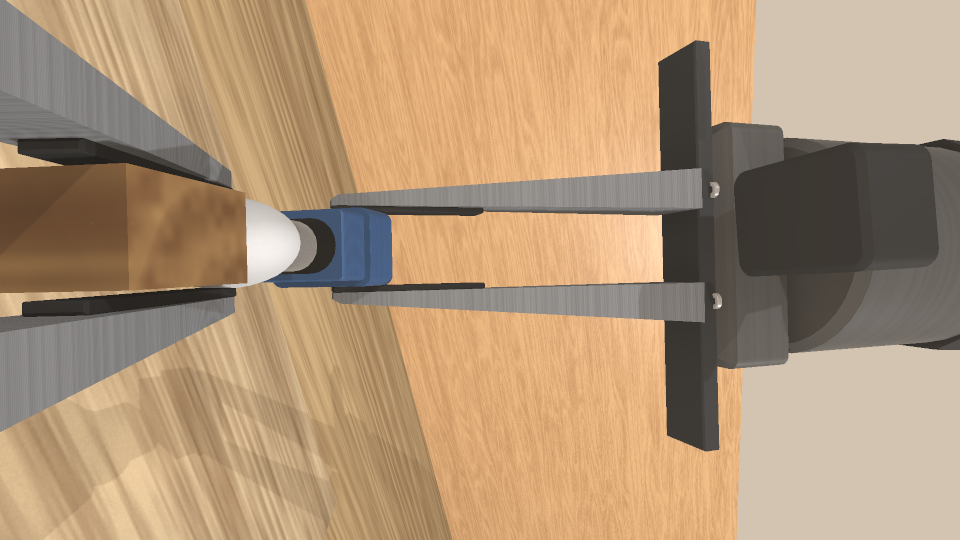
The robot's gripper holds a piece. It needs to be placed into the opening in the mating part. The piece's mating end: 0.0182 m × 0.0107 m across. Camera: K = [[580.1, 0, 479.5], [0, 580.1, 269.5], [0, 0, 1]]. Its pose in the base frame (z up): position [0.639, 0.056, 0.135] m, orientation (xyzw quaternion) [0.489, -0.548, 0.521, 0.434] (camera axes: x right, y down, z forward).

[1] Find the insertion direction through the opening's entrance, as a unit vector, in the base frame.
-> [0.00, -0.99, 0.14]

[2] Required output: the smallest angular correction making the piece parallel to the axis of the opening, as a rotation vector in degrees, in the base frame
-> [-7, 0, -2]

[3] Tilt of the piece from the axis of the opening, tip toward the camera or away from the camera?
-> away

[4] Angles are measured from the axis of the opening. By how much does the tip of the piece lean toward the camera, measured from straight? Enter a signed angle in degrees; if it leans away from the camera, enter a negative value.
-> -7.3°

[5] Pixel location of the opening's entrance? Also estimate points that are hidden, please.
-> (295, 246)

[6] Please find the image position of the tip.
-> (277, 246)

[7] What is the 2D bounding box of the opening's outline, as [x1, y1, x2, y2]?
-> [256, 218, 335, 274]

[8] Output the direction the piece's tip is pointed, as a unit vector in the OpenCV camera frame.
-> [0.10, -0.01, 1.00]

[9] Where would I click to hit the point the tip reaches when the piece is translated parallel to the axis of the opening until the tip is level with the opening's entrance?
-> (295, 247)

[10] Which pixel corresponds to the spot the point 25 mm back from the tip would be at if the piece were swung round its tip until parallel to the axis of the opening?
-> (196, 240)
